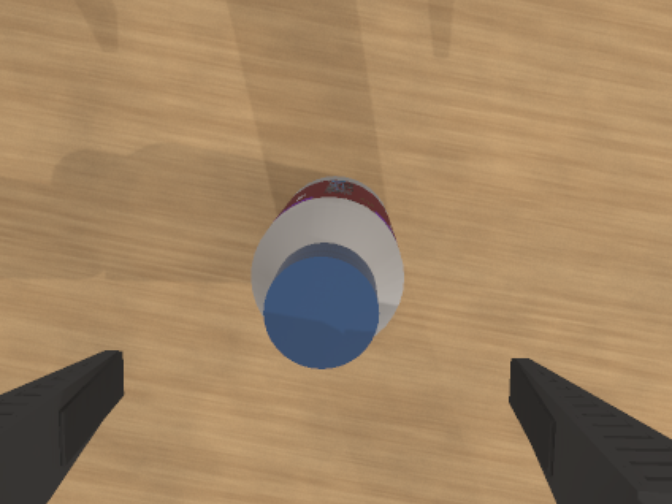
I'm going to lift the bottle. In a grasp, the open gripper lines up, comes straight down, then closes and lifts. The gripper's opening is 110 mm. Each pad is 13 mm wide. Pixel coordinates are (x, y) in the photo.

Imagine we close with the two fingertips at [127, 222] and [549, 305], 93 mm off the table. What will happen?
It's held firmly, and lifts cleanly.
